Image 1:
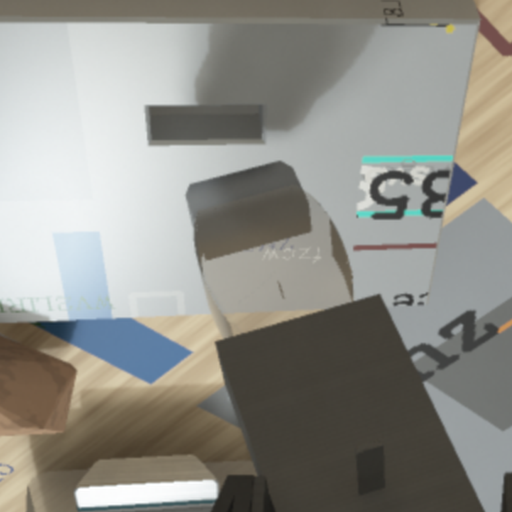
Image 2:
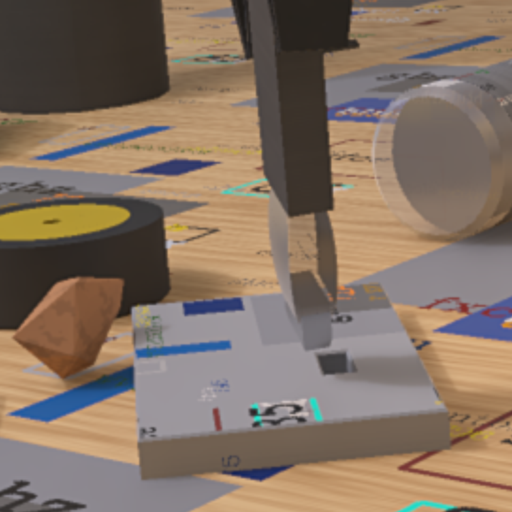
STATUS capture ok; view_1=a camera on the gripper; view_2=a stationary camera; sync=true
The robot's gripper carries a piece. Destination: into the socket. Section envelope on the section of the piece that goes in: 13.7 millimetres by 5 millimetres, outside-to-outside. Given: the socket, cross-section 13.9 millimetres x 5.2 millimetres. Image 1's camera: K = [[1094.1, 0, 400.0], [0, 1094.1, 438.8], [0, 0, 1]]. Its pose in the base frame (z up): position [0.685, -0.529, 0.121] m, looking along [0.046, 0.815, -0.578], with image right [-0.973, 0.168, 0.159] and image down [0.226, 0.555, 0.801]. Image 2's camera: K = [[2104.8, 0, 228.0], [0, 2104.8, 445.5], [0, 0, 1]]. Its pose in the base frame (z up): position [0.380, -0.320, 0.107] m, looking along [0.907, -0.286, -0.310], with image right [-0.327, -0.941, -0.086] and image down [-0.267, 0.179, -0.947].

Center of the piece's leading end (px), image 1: (237, 184)
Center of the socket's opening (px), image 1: (206, 125)
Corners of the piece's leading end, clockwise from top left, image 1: (189, 183), (279, 160), (283, 185), (195, 208)
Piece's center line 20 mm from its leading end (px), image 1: (284, 298)
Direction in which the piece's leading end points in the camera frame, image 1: [-0.35, -0.78, 0.52]
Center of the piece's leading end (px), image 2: (309, 334)
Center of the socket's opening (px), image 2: (335, 361)
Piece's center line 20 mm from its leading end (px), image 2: (300, 226)
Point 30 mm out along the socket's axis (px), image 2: (322, 190)
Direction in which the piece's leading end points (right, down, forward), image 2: [0.09, 0.86, 0.50]
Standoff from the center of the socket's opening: 6.2 mm
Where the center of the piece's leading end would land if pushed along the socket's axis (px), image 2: (312, 369)
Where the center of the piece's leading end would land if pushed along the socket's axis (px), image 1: (233, 152)
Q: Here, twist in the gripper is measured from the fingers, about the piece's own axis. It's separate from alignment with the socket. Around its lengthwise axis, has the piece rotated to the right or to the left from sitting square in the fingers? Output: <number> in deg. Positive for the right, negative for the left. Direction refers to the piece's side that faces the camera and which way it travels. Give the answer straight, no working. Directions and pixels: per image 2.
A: -1
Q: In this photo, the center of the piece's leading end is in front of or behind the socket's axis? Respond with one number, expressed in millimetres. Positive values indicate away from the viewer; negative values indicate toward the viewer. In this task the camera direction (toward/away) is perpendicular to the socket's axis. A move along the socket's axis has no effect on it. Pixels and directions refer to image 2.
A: -3.6
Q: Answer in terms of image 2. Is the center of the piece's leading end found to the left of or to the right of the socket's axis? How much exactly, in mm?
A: 4.0 mm left
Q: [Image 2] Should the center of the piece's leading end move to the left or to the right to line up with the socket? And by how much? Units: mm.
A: 4.0 mm right
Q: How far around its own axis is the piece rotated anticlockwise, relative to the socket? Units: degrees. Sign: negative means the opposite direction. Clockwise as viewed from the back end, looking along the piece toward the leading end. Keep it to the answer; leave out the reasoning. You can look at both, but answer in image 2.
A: +7
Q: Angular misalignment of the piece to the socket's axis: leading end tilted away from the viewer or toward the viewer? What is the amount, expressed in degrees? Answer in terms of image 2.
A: 12° away
